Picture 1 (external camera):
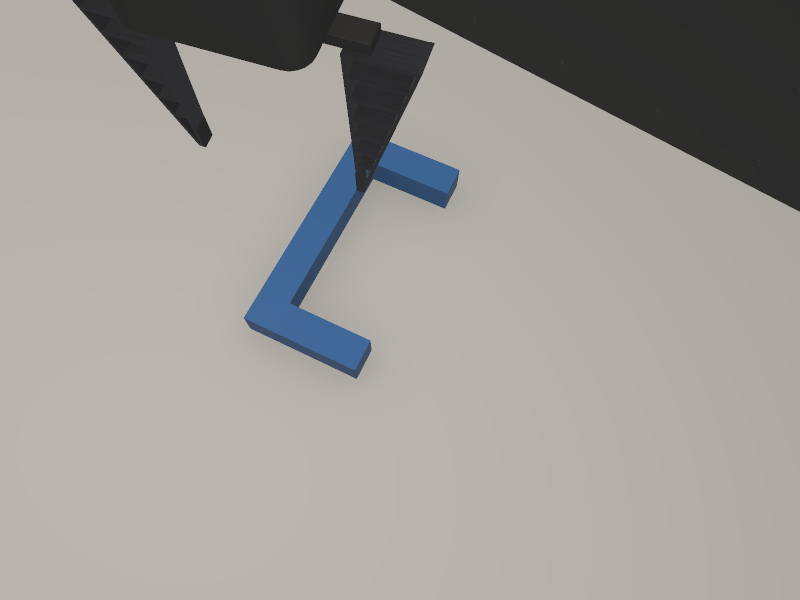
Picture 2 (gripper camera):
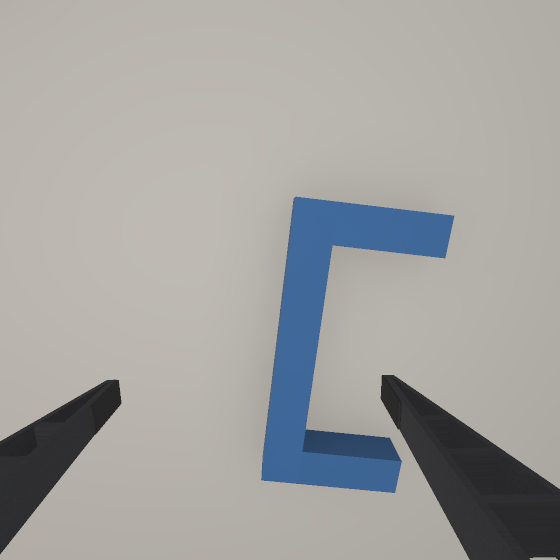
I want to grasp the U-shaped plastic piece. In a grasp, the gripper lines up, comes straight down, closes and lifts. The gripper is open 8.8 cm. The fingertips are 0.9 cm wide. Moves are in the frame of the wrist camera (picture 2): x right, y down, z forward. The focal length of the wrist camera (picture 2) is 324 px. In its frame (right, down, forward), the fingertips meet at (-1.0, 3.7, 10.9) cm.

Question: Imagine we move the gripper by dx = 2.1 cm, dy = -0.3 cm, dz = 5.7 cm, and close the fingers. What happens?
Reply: It's held firmly, and lifts cleanly.

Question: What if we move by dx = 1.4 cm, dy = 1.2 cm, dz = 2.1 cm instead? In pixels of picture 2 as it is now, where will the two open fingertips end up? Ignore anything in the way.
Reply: (181, 402) and (399, 398)

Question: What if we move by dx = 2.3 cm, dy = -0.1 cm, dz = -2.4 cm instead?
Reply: (161, 420) and (495, 414)
